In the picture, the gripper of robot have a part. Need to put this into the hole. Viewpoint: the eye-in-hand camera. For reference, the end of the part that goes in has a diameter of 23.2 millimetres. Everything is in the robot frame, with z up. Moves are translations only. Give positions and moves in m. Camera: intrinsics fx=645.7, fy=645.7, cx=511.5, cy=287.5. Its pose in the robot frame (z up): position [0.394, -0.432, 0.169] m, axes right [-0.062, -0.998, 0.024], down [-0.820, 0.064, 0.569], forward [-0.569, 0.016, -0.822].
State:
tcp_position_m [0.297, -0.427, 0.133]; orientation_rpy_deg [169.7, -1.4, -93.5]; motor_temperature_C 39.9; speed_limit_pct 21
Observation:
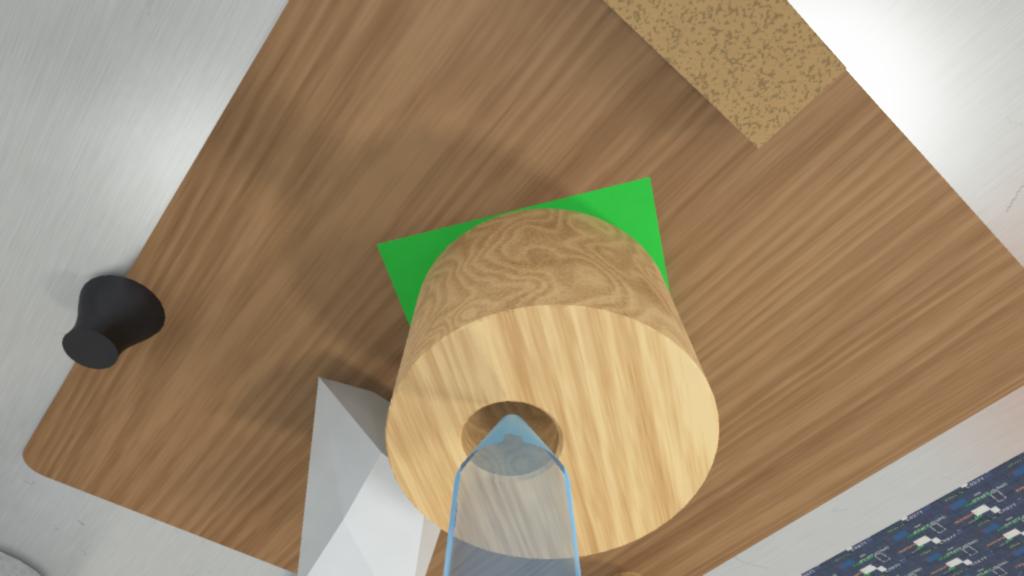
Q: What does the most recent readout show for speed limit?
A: 21%
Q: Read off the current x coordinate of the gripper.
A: 0.297 m
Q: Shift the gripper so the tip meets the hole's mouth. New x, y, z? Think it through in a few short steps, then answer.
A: Now at [0.297, -0.427, 0.133]
Move by [-0.012, 0.001, -0.006]
x: 0.297 - 0.012 = 0.285
y: -0.427 + 0.001 = -0.426
z: 0.133 - 0.006 = 0.127
So: [0.285, -0.426, 0.127]
